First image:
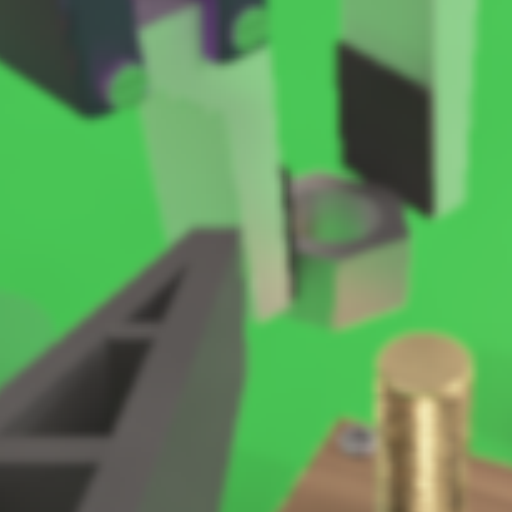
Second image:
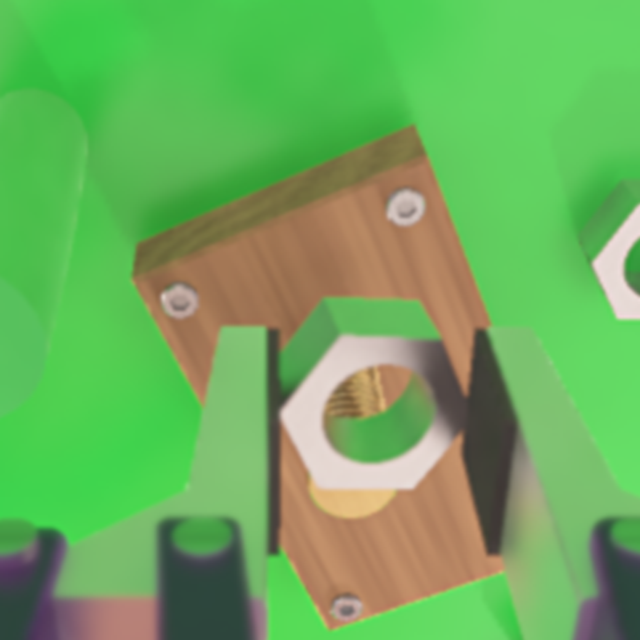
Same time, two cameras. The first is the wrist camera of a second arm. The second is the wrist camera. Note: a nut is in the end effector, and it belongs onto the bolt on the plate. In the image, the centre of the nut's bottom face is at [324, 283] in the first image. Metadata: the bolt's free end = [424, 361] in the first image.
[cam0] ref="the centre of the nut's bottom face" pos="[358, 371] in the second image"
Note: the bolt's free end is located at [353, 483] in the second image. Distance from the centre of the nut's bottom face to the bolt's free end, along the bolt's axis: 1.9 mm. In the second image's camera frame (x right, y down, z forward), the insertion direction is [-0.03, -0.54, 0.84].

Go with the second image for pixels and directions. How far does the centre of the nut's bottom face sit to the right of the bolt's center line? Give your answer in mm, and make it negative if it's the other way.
2.9

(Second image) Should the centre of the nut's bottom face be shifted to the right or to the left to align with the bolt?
left

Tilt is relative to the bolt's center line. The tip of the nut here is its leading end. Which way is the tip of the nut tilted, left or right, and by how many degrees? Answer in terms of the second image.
Left, 7 degrees

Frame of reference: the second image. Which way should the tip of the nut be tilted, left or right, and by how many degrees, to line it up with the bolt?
Right, 7 degrees

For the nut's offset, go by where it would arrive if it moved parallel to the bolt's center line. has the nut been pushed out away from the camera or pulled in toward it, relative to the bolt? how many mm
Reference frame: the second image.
pulled in toward the camera, 17.4 mm

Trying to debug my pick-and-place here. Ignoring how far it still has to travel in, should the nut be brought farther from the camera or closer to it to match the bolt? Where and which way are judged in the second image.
Farther

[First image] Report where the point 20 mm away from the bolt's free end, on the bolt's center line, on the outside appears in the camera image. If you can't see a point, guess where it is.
[427, 229]

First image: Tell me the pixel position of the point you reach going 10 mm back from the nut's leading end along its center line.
[328, 215]

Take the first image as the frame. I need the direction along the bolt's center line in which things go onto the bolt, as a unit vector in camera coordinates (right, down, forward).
[-0.02, 0.77, 0.64]

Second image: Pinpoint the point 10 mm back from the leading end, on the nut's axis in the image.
[378, 414]

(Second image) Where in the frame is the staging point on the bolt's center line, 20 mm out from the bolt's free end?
[369, 588]

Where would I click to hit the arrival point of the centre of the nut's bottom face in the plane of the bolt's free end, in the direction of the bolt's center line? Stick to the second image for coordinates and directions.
[357, 363]

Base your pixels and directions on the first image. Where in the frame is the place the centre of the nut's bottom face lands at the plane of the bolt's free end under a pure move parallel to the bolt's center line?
[324, 295]

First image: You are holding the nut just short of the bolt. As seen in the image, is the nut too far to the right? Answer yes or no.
No

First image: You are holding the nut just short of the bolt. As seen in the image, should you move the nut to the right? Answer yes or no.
Yes

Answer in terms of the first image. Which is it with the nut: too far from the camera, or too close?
Too far from the camera, 12.7 mm.
